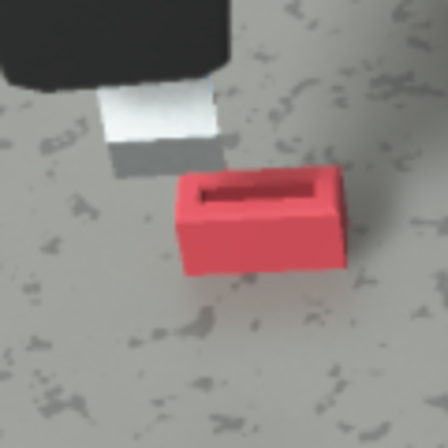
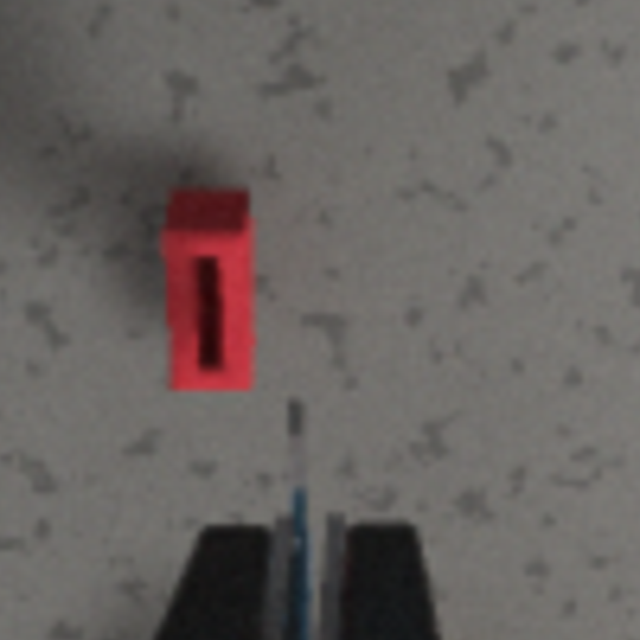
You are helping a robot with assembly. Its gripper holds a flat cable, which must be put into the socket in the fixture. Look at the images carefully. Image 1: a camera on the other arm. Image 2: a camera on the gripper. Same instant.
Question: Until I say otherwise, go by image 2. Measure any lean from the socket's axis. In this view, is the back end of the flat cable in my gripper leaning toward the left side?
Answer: No

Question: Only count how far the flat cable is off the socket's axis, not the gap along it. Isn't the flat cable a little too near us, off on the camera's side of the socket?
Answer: No

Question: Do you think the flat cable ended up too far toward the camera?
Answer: No

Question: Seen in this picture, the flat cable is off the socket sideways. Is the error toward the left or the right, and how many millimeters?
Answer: Toward the right, 6.7 mm
